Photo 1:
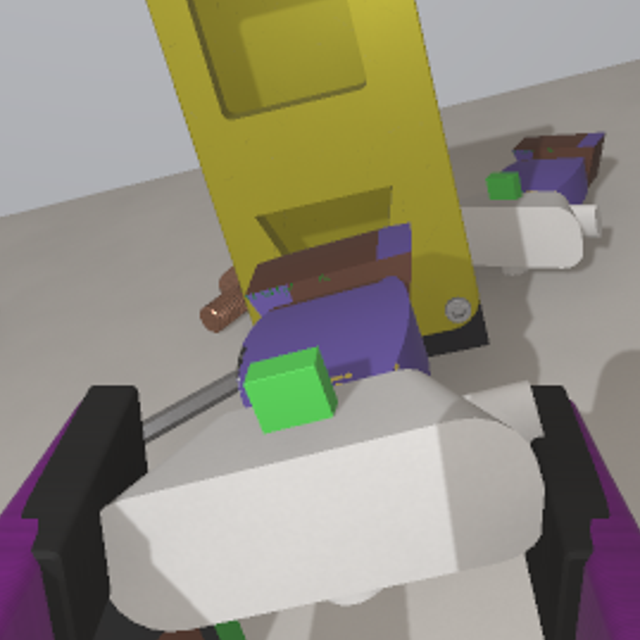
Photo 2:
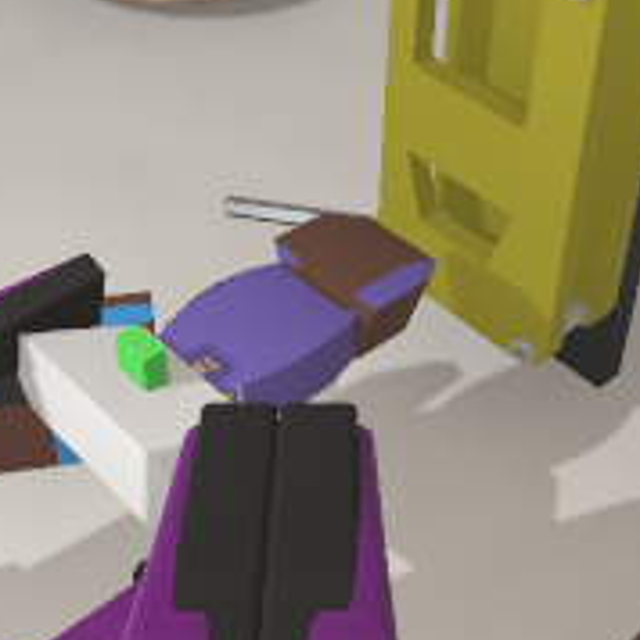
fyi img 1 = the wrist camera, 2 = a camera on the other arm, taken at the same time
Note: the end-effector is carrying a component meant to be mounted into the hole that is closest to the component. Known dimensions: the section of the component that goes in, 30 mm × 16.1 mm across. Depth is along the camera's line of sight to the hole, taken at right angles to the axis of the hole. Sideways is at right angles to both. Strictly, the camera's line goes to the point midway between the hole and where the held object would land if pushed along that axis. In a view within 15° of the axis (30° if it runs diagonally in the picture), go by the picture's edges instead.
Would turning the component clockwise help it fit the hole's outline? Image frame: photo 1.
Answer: Yes.

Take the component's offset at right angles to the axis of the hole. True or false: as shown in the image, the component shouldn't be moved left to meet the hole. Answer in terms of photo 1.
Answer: False

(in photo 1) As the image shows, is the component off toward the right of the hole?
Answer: Yes

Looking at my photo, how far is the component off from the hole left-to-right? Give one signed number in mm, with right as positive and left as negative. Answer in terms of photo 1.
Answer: +4 mm

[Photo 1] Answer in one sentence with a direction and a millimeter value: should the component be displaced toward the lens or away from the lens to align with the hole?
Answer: It should be displaced 4 mm away from the lens.

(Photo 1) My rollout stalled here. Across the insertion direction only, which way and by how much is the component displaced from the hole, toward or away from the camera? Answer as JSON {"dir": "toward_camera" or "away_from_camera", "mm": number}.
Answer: {"dir": "toward_camera", "mm": 4}
